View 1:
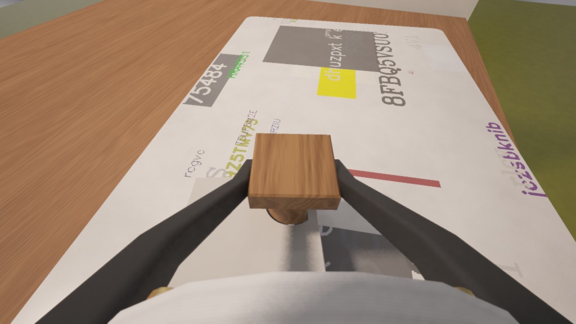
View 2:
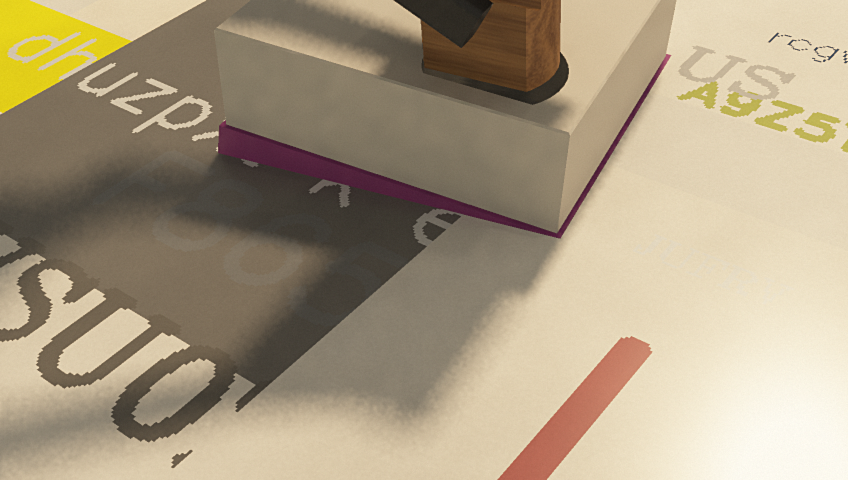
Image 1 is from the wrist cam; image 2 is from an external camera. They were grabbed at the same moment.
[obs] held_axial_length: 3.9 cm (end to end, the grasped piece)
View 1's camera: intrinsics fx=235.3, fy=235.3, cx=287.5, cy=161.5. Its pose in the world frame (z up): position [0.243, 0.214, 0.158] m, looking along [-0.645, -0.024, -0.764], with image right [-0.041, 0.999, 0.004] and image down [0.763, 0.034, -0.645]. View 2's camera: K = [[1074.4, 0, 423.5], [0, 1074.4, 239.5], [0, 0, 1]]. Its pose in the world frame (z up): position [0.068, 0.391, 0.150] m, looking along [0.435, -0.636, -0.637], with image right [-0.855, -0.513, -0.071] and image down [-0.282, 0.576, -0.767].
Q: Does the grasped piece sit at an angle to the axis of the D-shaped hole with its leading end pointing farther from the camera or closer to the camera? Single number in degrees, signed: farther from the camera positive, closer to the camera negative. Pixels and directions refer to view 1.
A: 5
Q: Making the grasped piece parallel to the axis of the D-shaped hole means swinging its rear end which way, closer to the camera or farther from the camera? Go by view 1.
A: Farther
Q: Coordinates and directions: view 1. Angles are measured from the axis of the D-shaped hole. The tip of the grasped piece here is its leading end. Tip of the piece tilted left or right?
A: Left
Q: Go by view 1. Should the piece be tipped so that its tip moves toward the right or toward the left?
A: Its tip should move toward the right.
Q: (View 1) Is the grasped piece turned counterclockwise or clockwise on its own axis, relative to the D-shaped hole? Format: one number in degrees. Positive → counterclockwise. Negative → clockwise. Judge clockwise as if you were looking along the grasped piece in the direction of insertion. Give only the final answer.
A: -2
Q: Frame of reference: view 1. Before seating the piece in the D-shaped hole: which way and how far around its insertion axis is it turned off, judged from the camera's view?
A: clockwise 2°
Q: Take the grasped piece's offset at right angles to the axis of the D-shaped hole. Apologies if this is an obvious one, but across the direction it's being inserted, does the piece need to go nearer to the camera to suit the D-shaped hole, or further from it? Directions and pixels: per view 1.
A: further
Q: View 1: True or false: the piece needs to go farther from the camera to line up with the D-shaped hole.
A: True
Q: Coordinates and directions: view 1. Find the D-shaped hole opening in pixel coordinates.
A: (290, 202)
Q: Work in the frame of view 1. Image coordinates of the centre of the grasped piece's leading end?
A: (290, 202)
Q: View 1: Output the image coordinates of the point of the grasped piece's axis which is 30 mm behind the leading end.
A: (293, 171)
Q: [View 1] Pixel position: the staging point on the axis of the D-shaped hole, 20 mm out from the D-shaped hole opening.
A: (291, 181)
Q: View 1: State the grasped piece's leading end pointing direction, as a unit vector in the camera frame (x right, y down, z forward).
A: [-0.03, 0.66, 0.75]
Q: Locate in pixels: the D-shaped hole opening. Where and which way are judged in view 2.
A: (495, 66)
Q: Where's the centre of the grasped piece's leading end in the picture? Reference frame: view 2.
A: (491, 59)
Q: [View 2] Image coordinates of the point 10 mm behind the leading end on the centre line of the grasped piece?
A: (490, 19)
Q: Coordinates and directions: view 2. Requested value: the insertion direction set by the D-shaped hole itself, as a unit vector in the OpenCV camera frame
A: [-0.02, 0.74, 0.67]
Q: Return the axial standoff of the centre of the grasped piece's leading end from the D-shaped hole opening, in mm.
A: 1.4 mm
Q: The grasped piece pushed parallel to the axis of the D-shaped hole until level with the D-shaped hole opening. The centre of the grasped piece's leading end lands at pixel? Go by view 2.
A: (491, 65)
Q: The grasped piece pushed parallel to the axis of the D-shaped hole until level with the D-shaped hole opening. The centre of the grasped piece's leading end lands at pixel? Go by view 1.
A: (290, 203)
